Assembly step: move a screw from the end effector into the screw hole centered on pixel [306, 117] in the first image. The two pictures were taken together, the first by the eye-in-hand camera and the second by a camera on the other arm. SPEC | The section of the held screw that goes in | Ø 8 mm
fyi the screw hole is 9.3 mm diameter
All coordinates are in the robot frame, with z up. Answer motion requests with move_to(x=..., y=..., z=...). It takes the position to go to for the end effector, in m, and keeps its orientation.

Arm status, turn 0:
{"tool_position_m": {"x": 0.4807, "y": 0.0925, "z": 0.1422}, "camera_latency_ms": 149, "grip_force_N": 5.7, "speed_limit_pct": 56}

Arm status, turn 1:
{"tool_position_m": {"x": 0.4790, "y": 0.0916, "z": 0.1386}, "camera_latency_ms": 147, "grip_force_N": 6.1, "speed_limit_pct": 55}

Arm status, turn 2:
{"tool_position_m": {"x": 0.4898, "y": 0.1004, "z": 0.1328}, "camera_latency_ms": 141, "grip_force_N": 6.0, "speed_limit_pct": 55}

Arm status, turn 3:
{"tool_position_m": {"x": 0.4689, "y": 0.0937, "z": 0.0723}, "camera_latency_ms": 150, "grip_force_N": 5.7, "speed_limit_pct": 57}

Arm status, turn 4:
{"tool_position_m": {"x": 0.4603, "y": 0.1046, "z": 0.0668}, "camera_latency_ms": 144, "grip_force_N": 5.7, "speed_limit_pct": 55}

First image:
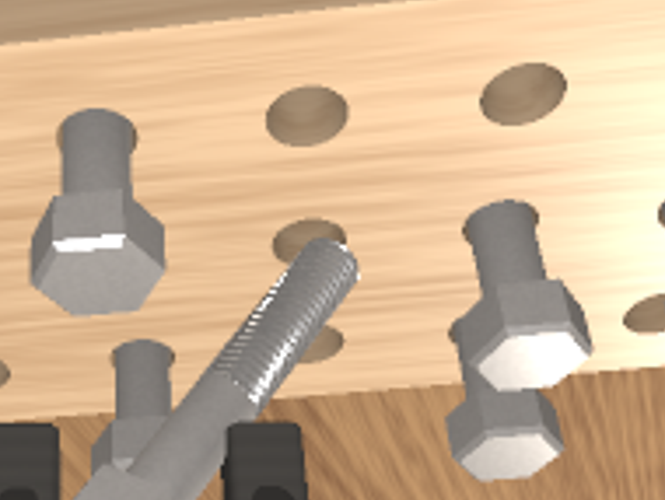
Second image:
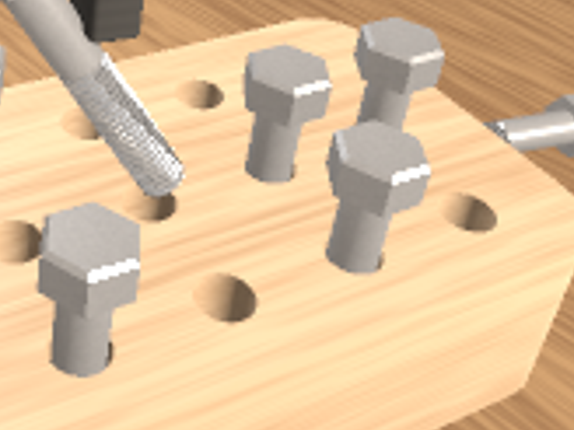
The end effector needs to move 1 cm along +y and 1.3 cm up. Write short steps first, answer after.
Now at {"x": 0.4603, "y": 0.1046, "z": 0.0668}
Move by {"x": 0.0000, "y": 0.0100, "z": 0.0130}
x: 0.4603 + 0.0000 = 0.4603
y: 0.1046 + 0.0100 = 0.1146
z: 0.0668 + 0.0130 = 0.0798
Answer: move_to(x=0.4603, y=0.1146, z=0.0798)
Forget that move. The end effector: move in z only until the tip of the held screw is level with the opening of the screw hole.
move_to(x=0.4603, y=0.1046, z=0.0631)
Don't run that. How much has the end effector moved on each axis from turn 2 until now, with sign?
{"x": -0.0295, "y": 0.0042, "z": -0.0660}
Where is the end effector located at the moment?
{"x": 0.4603, "y": 0.1046, "z": 0.0668}
